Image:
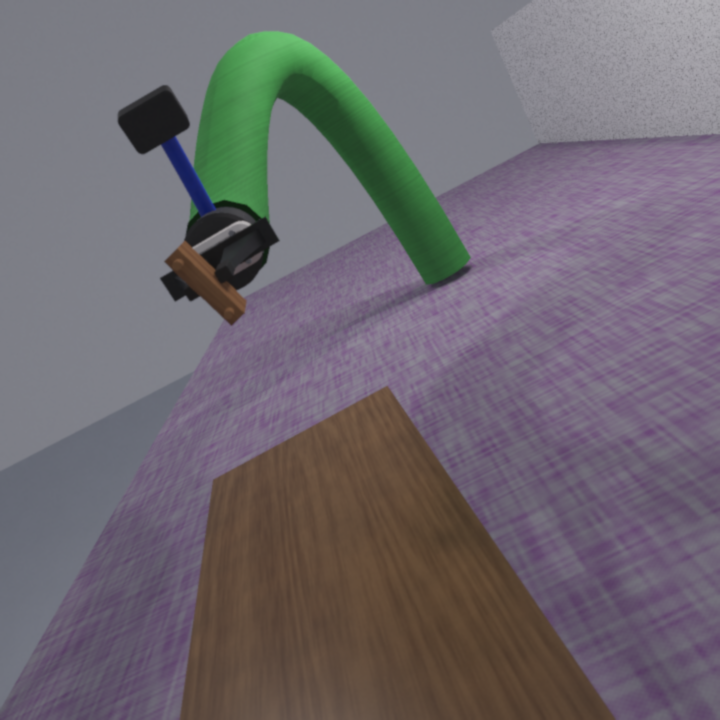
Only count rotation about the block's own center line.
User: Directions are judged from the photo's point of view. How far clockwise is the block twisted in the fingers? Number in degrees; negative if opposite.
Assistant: -14
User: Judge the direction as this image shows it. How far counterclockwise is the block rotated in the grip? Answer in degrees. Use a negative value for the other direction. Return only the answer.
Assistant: +14
